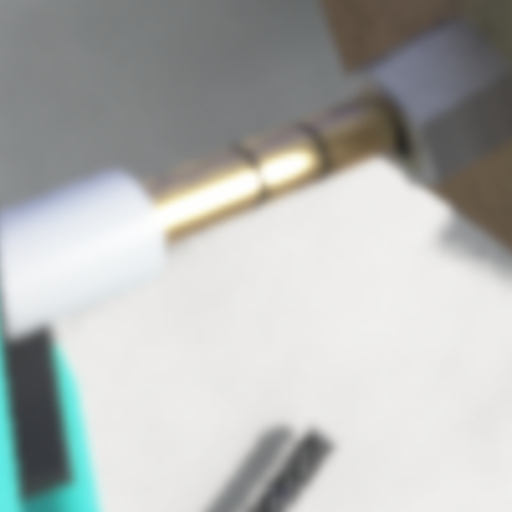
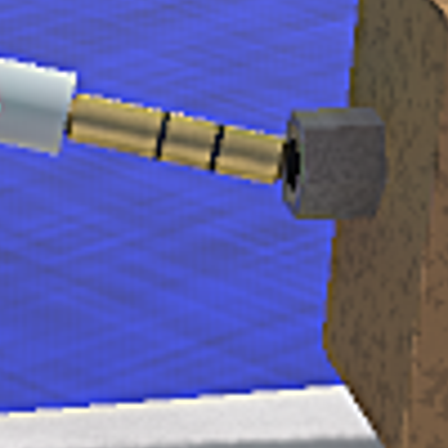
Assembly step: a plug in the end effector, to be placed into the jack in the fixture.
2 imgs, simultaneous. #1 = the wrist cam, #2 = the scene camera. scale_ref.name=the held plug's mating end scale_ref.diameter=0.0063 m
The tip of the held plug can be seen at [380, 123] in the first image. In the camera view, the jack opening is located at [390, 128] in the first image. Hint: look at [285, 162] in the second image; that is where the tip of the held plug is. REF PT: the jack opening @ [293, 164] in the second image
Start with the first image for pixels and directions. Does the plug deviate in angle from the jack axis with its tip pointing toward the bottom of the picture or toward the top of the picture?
Down
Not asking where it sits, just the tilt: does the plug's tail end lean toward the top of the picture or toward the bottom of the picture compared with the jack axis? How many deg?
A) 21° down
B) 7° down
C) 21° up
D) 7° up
D
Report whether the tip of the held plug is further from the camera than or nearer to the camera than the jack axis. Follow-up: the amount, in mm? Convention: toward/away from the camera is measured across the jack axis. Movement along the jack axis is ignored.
Nearer, 1 mm
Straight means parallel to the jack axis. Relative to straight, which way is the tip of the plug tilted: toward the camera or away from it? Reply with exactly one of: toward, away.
away
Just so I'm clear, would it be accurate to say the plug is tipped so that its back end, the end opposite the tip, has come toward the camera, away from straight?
Yes
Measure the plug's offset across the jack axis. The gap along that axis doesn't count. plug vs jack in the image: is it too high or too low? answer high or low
high
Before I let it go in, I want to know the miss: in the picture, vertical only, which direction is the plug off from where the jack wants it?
Up
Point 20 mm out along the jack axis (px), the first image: [221, 229]
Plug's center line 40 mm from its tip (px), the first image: [39, 262]
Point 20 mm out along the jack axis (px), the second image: [147, 169]
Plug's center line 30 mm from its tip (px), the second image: [67, 115]
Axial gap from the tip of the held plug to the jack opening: 1 mm
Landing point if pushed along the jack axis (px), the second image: [291, 162]
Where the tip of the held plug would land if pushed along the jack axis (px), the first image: [387, 119]
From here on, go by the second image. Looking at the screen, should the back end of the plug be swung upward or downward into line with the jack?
downward
